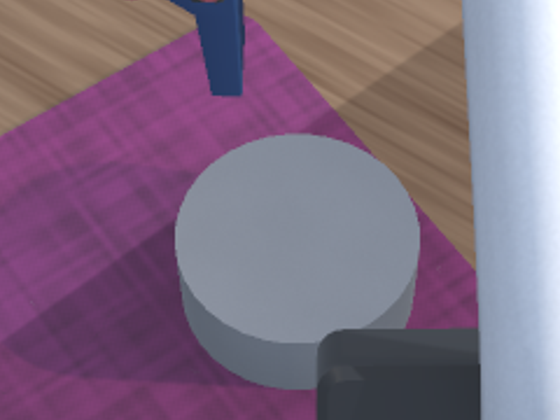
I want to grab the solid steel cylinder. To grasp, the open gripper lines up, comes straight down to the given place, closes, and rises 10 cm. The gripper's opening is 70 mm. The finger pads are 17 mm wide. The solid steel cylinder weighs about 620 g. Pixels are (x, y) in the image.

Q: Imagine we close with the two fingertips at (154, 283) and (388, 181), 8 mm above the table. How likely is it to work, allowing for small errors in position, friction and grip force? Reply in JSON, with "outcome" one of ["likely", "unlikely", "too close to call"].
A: {"outcome": "likely"}
